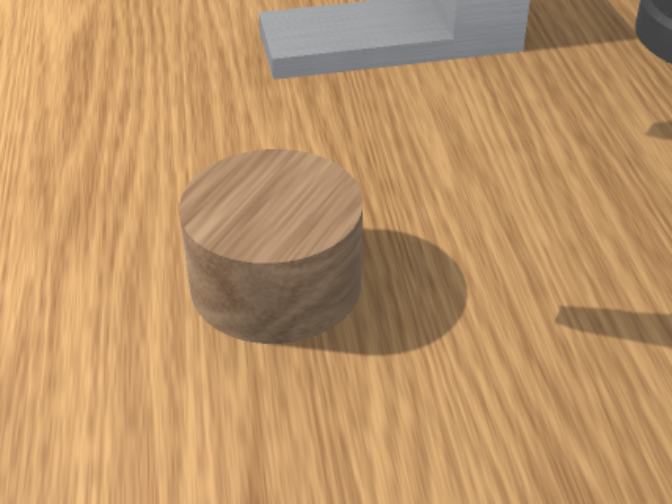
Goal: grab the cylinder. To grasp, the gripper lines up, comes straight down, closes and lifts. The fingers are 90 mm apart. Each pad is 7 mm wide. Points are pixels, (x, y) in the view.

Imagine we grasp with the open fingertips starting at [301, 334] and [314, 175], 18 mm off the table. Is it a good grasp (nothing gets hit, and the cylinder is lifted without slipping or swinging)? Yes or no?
Yes
